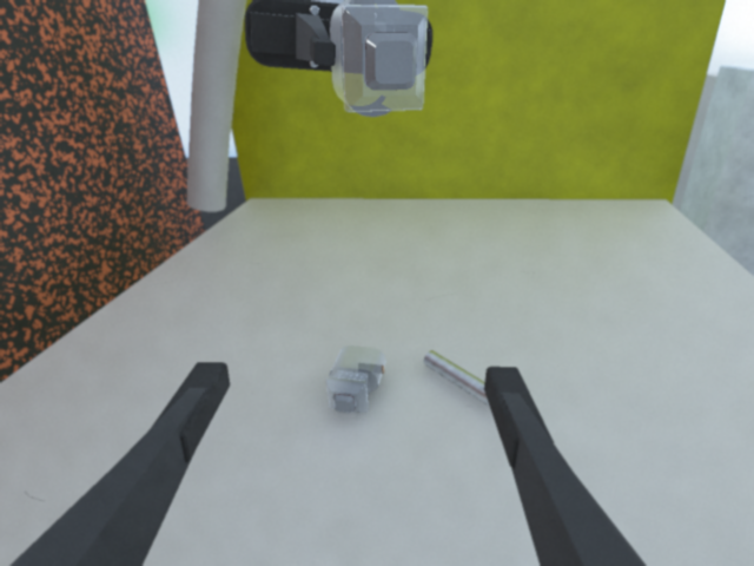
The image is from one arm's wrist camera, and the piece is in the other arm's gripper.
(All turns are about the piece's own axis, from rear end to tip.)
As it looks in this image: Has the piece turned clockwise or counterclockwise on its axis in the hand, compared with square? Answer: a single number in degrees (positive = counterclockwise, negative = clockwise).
+5
